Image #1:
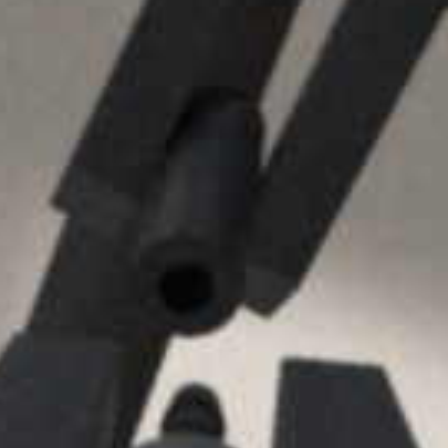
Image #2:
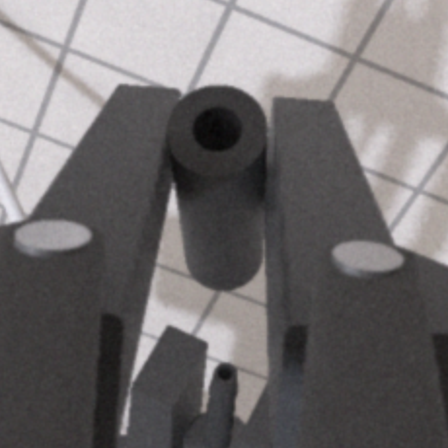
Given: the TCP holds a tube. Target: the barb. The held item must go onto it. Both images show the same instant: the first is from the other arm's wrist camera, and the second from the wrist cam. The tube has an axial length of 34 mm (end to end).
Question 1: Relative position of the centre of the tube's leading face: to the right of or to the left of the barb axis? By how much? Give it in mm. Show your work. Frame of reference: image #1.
Leading end at (186, 288), barb at (195, 406)
Gap along the axis ≈ 29.8 mm
Pushed straight on, it lands at (170, 393)
Its miss has a component of 26.1 px left
Scale that way ≈ 15.18 px/mm
Offset = 26.1 / 15.18 = 1.7 mm
=> Left, 1.7 mm
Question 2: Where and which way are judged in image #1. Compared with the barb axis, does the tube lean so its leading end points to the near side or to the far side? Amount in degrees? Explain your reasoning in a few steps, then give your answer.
Leading end at (186, 288)
30 mm back along its center line: (215, 146)
If it were straight, that would be at (196, 217)
The difference has a component of 73.7 px to the near side
At about 10.2 px/mm, that's 73.7 / 10.2 = 7.2 mm
Its rear end leans asin(7.2 / 30) = 14° that way, so its leading end points to the far side
=> Far side, 14°
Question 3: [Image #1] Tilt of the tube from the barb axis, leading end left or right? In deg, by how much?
Left, 2°
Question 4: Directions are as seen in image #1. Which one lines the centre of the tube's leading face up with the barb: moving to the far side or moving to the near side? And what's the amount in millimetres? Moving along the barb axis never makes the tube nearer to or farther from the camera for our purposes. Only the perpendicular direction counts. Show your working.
Image #1: leading end at (186, 288), barb at (195, 406)
Image #2: leading end at (224, 253), barb at (225, 373)
Let g be the gap along the axis, d the offset away from image #1's camera, and s the offset to the right in image #1
s ≈ -1.7 mm
In image #1 it looks 9.4 mm out along the axis: 0.29 g - 0.96 d - 0.02 s = 9.4
In image #2 it looks 13.4 mm out along the axis: 0.45 g + 0.84 d - 0.29 s = 13.4
Solving: g = 30.0 mm, d = -0.7 mm
=> Far side, 0.7 mm
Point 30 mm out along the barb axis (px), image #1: (206, 299)
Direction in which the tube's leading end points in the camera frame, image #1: [-0.01, 0.41, -0.91]
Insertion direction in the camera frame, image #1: [0.05, 0.18, -0.98]
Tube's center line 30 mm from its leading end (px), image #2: (218, 149)
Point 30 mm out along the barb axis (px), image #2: (240, 253)
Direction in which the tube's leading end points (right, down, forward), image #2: [-0.08, 0.53, 0.84]
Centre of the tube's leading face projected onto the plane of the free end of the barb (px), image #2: (211, 372)
